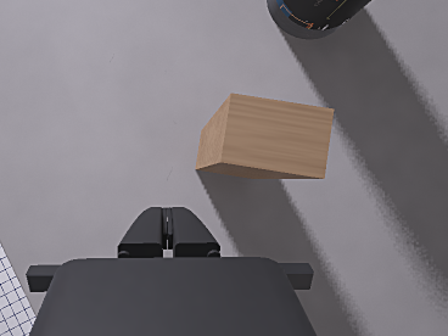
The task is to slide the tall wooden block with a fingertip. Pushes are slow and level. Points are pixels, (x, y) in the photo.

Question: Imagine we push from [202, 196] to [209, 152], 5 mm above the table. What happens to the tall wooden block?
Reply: It slides, and turns clockwise by about 20° (seen from above).
